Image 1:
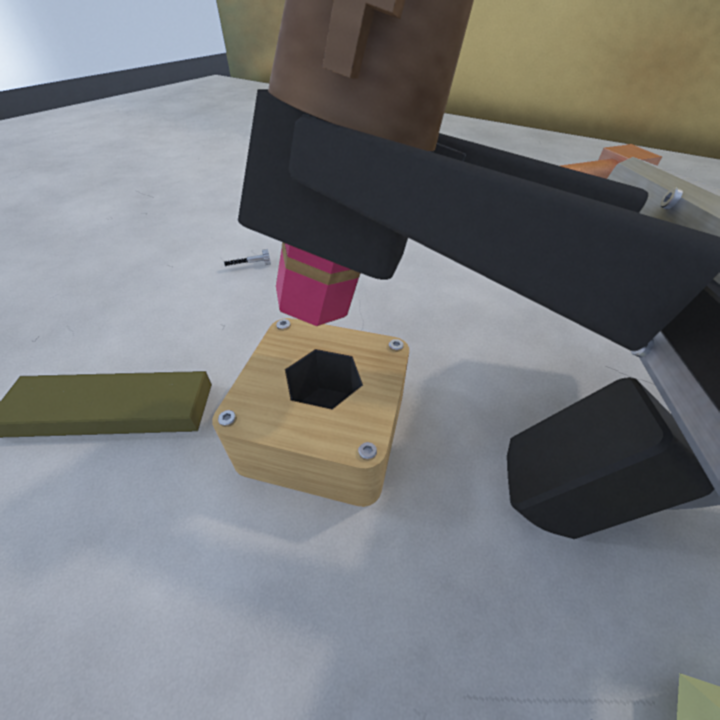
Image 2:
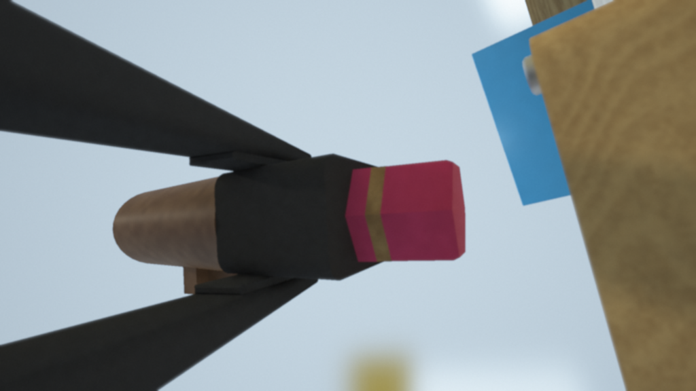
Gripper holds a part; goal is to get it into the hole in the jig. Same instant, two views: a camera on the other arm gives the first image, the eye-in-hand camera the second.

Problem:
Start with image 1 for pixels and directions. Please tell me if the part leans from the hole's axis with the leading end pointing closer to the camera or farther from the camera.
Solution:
Closer
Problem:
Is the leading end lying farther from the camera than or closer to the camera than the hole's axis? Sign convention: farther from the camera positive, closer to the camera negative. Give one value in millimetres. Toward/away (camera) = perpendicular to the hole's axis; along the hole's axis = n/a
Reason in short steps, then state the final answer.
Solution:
Image 1: leading end at (310, 303), hole at (323, 377)
Image 2: leading end at (459, 209), hole at (596, 219)
Let g be the gap along the axis, d the offset away from image 1's camera, and s the offset to the right in image 1
s ≈ -1.6 mm
In image 1 it looks 24.0 mm out along the axis: 0.65 g + 0.76 d + 0.01 s = 24.0
In image 2 it looks 25.5 mm out along the axis: 1.0 g - 0.03 d + 0.06 s = 25.5
Solving: g = 25.9 mm, d = 9.5 mm
=> 9.5
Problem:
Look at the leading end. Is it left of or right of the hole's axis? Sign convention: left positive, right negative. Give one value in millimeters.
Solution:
1.6
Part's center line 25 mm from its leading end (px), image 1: (327, 230)
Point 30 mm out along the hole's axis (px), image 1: (316, 311)
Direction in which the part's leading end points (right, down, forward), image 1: [-0.27, 0.73, 0.63]
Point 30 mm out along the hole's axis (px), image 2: (442, 248)
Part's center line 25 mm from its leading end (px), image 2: (357, 215)
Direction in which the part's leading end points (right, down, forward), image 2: [0.93, -0.07, -0.37]
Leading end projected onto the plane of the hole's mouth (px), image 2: (586, 178)
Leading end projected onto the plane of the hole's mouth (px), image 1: (316, 358)
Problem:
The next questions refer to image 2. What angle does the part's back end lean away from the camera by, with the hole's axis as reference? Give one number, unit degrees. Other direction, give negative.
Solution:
-13
